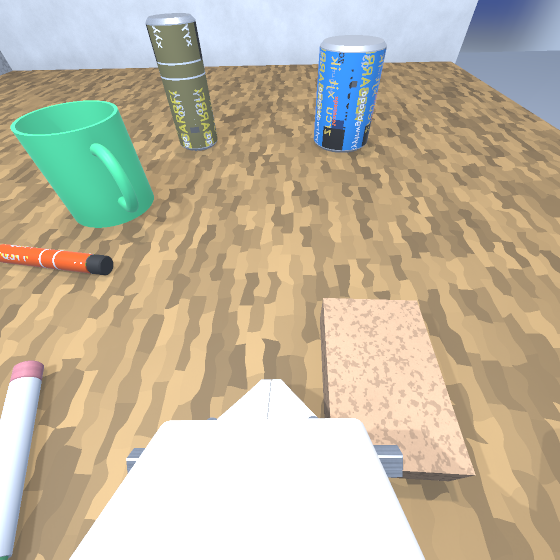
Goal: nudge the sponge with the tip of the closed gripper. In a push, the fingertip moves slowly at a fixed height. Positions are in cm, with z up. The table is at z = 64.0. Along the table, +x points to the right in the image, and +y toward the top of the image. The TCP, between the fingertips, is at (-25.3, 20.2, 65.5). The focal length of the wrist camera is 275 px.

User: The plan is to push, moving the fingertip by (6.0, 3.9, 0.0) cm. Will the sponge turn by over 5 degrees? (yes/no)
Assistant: yes

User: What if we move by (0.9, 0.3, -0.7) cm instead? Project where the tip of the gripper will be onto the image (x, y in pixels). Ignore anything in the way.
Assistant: (287, 382)

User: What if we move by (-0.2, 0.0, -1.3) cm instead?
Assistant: (269, 390)

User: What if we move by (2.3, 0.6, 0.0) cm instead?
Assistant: (311, 371)

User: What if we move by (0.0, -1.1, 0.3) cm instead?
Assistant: (270, 401)

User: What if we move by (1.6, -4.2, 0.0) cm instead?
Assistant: (304, 474)

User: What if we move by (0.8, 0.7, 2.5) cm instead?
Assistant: (286, 350)
